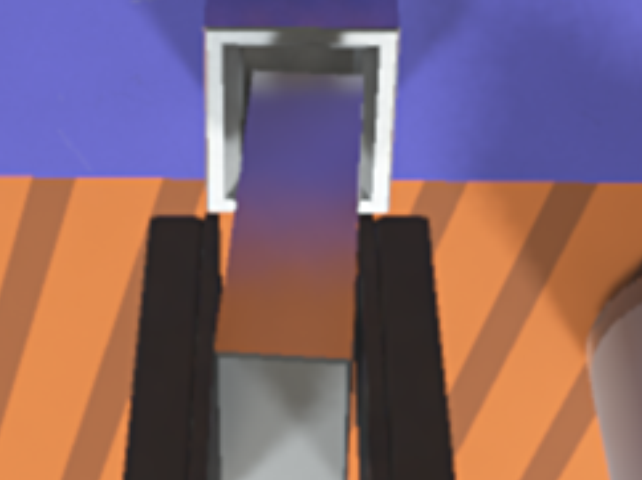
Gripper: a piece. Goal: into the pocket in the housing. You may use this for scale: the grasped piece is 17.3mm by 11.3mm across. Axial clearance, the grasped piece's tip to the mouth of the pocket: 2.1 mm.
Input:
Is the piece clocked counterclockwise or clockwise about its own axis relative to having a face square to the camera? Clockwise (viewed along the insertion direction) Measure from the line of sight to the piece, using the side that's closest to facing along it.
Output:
Counterclockwise
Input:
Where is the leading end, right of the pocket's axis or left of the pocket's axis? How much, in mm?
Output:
Right, 0.9 mm
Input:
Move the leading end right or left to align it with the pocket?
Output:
Left
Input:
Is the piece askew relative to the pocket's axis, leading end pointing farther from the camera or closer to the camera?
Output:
Farther
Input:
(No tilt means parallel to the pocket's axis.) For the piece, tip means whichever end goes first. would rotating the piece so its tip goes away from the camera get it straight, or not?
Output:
no
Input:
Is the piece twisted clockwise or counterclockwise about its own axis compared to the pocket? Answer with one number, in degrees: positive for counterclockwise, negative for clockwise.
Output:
1
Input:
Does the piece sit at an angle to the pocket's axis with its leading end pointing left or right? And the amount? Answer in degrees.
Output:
Right, 4°
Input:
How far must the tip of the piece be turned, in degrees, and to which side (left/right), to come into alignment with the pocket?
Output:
4 degrees, left
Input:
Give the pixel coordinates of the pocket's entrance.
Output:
(299, 125)
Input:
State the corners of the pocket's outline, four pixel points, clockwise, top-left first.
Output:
(239, 56), (363, 57), (357, 190), (239, 189)
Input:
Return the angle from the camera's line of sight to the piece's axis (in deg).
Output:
42°
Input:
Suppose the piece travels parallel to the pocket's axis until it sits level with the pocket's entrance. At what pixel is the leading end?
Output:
(308, 121)
